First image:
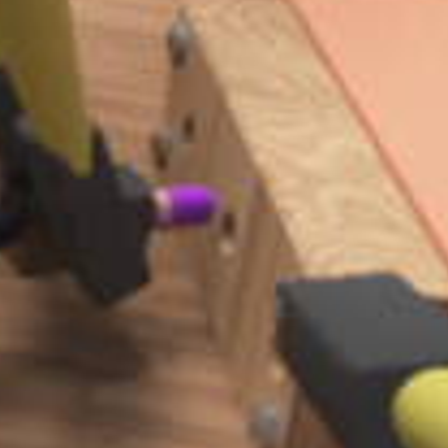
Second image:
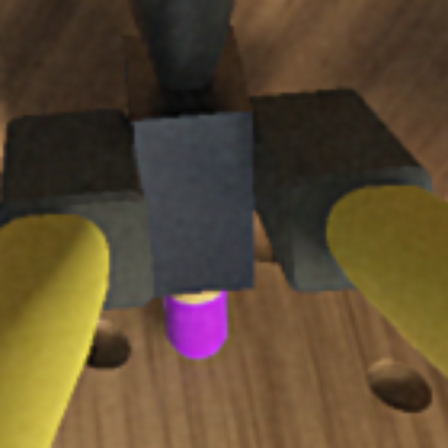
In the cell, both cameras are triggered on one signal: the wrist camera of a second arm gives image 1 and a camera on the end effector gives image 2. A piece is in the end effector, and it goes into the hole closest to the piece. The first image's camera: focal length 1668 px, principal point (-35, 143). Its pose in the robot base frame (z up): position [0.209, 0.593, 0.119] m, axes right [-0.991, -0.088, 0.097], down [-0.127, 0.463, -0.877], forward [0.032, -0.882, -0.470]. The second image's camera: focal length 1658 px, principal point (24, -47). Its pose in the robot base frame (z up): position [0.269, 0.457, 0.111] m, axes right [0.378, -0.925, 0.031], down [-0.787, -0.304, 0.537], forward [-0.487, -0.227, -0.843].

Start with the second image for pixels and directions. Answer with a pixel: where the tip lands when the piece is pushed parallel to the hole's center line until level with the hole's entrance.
(193, 346)
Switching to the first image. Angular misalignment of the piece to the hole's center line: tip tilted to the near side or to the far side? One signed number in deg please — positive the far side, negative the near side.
16
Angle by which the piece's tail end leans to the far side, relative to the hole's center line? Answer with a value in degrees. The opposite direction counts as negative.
-16
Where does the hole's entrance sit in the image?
(227, 231)
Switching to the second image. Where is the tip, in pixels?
(196, 339)
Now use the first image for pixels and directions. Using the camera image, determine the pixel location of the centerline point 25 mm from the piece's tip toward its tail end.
(32, 224)
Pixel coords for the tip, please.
(206, 205)
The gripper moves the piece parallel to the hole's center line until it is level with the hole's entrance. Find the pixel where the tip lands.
(212, 205)
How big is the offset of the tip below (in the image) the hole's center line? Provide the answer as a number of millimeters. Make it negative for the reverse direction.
-3.1
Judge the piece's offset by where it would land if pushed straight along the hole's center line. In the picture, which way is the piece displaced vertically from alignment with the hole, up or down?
Up
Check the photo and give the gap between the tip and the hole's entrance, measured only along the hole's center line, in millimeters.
0.8 mm
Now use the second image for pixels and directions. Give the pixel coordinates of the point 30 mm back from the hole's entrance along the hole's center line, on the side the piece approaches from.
(199, 46)
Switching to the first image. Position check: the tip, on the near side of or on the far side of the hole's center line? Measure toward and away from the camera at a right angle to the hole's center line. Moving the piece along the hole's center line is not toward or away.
far side
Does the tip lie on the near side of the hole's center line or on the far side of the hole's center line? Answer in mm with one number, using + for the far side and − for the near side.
7.8
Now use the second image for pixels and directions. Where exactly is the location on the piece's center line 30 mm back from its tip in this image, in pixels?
(183, 48)
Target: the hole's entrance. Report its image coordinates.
(96, 343)
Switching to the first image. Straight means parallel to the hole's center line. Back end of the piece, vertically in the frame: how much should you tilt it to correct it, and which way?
8°, up
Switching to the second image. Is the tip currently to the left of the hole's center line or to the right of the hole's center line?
right
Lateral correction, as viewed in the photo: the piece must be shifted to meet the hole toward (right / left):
Left
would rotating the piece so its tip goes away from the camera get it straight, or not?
no
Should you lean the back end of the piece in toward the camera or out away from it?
away
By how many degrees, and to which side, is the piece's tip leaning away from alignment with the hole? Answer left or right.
16 degrees, right
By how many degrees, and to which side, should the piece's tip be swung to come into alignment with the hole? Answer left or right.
16 degrees, left
